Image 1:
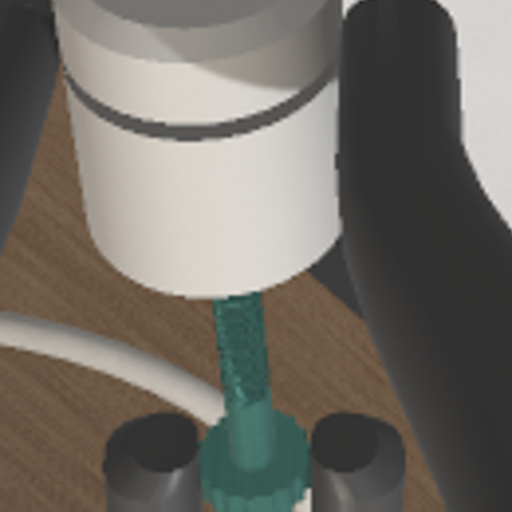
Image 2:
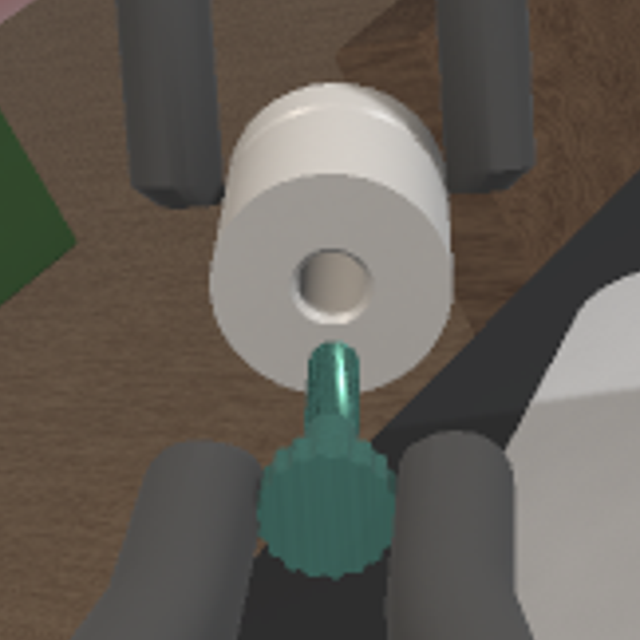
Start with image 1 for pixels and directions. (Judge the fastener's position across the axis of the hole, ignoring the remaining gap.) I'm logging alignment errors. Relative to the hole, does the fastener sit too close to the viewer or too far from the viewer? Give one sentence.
It sits too far from the viewer.

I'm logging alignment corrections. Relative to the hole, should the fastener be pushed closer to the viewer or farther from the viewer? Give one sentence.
It should be pushed closer to the viewer.
